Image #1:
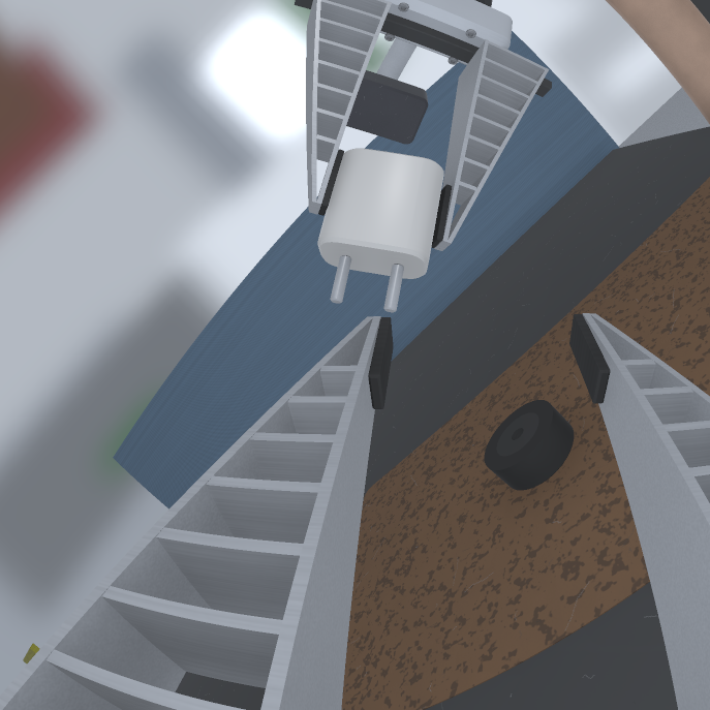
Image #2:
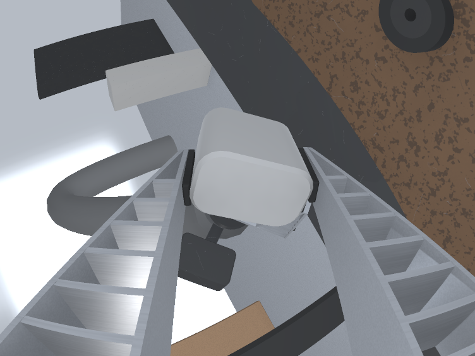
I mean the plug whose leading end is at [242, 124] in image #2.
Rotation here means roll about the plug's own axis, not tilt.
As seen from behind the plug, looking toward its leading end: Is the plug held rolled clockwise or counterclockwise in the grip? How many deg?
16.3 deg clockwise
